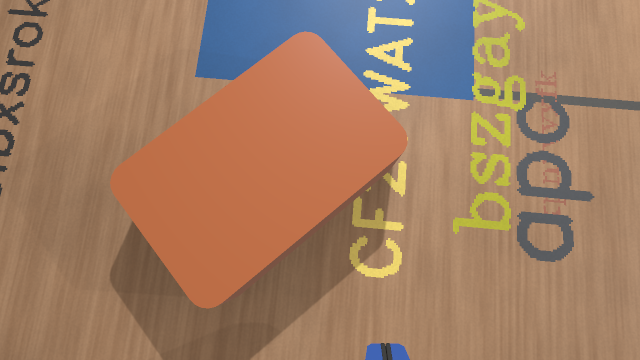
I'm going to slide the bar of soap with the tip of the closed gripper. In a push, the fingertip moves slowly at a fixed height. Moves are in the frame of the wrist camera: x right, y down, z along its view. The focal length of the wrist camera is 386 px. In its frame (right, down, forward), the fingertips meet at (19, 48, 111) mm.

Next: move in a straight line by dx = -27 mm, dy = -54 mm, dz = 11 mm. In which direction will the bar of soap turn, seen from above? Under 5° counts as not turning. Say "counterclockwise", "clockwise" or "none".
counterclockwise

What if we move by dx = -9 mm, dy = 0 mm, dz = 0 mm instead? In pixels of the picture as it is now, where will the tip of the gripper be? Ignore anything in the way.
(354, 347)

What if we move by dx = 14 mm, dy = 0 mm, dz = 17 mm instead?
(417, 324)
